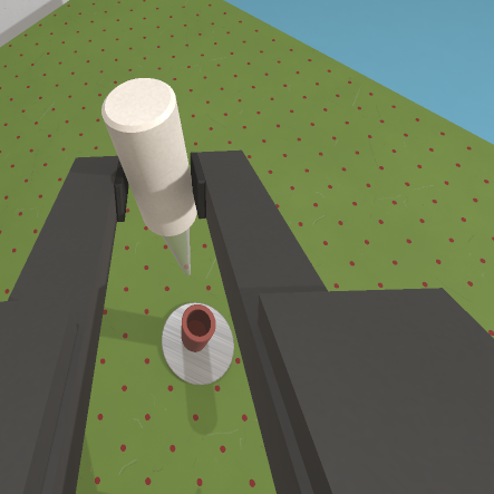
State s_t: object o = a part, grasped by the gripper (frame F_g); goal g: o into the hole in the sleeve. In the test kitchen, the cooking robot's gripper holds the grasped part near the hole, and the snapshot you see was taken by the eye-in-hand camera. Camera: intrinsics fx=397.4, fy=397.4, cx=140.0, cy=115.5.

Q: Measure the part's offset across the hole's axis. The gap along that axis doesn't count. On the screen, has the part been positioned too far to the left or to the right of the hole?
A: It has been positioned too far to the left.
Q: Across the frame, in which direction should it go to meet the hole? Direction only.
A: right
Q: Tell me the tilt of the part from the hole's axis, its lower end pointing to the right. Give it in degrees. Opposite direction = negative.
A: 7
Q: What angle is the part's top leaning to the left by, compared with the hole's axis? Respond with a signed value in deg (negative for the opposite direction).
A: 7
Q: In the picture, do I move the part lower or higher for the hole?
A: Move it lower in the picture.
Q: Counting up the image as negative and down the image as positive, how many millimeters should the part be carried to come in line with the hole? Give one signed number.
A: +9 mm
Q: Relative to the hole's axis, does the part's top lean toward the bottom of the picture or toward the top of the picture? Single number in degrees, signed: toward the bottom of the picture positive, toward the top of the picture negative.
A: -10
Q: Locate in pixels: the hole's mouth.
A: (198, 322)
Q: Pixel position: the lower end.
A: (187, 272)
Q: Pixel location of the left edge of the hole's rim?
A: (186, 322)
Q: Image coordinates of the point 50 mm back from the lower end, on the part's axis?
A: (168, 205)
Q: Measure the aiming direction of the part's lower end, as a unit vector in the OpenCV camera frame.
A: [0.20, 0.68, 0.71]
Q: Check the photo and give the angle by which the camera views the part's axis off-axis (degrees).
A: 22°
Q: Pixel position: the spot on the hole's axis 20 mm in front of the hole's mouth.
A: (200, 317)
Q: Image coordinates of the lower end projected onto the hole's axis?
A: (206, 296)
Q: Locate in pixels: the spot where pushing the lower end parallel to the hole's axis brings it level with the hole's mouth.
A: (185, 305)
